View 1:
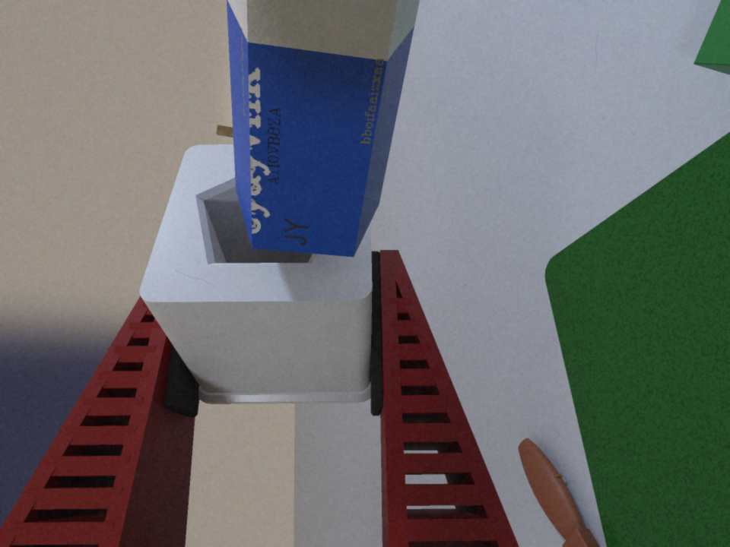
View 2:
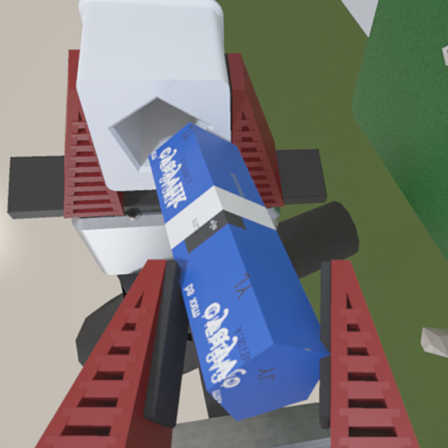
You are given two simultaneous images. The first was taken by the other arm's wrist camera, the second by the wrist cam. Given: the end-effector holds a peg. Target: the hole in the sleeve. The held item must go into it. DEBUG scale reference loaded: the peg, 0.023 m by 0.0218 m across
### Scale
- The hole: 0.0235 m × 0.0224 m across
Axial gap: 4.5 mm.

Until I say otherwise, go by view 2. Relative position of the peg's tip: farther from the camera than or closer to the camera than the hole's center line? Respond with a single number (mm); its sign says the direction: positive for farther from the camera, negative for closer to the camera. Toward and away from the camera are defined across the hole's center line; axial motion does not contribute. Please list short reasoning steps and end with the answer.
View 2: leading end at (195, 163), hole at (163, 140)
View 1: leading end at (307, 211), hole at (267, 212)
Let g be the gap along the axis, d the offset away from view 2's camera, and s the offset to the right in view 2
s ≈ 7.5 mm
In view 2 it looks 5.6 mm out along the axis: 0.65 g + 0.76 d - 0.03 s = 5.6
In view 1 it looks -1.0 mm out along the axis: 0.71 g - 0.67 d - 0.22 s = -1.0
Solving: g = 4.5 mm, d = 3.8 mm
So: 3.8
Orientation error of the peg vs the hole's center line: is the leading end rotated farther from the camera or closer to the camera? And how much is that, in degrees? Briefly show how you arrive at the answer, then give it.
If it were straight, the peg would be seen about 43° from end-on
It's seen about 34° from end-on
Its back end leans 43 - 34 = 9° closer to the camera, so its leading end points farther from the camera
So: 9° farther
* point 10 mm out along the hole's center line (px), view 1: (257, 166)
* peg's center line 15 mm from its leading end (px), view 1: (314, 121)
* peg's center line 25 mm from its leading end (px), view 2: (215, 221)
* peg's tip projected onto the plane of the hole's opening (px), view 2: (194, 151)
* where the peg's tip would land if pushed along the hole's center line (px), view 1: (310, 230)
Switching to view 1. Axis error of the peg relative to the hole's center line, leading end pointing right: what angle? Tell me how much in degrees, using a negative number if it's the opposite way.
-10
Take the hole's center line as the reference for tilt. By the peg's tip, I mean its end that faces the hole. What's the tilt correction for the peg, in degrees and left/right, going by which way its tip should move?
10° right
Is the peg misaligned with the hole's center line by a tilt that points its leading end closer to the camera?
yes
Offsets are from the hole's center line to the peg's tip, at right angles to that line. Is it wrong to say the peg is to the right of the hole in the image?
No
